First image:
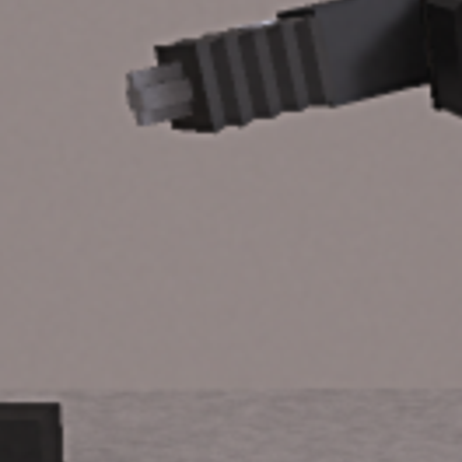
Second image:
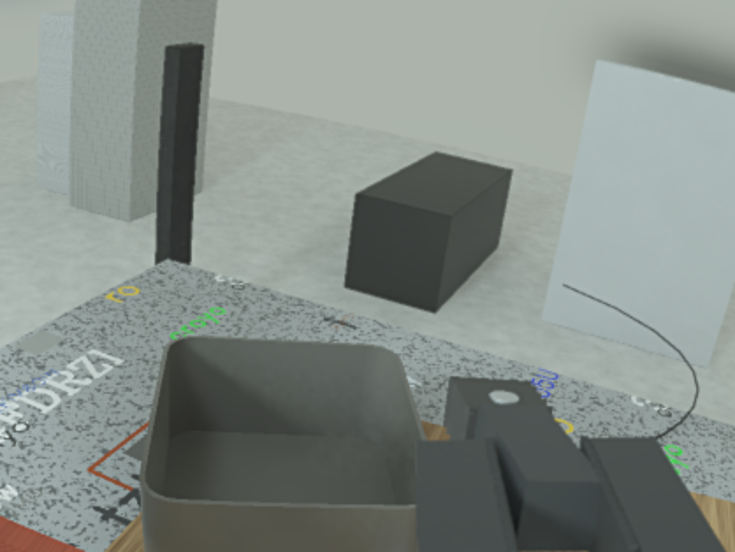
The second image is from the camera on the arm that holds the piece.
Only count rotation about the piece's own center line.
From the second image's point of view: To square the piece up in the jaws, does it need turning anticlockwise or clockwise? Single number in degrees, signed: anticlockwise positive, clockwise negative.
7
